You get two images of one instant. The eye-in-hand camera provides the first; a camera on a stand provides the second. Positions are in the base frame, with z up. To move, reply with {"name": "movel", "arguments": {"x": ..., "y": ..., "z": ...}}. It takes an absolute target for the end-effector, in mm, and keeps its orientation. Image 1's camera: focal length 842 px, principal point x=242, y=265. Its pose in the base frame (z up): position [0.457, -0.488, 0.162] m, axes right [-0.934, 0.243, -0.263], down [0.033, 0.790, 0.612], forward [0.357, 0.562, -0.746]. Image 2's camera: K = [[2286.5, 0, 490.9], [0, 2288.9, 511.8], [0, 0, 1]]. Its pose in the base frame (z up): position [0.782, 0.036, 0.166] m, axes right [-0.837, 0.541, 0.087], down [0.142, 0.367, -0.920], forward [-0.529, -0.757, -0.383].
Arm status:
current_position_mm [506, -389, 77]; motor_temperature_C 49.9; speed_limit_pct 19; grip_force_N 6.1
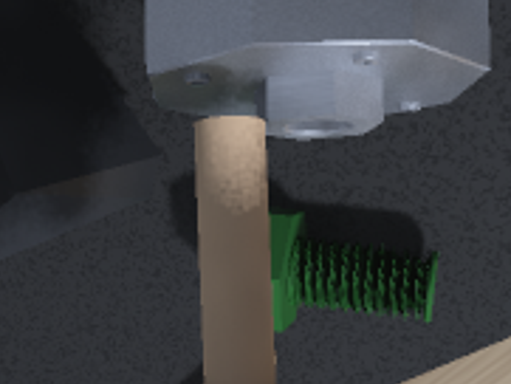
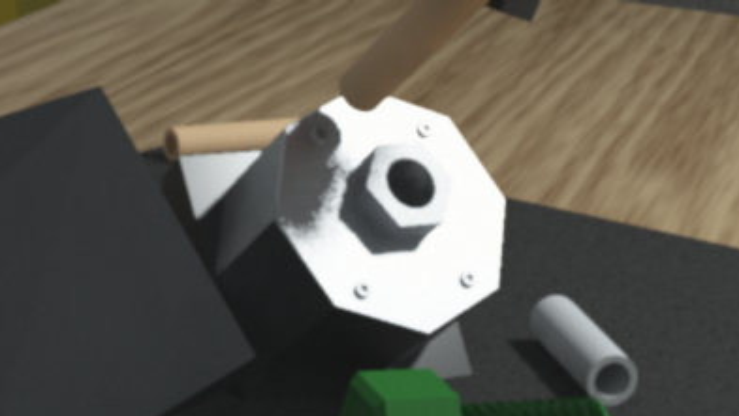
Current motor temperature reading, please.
49.9 C
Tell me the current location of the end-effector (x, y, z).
[506, -389, 77]
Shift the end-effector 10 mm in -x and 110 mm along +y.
{"name": "movel", "arguments": {"x": 496, "y": -279, "z": 77}}
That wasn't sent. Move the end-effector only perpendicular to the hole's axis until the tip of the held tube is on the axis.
{"name": "movel", "arguments": {"x": 498, "y": -374, "z": 59}}
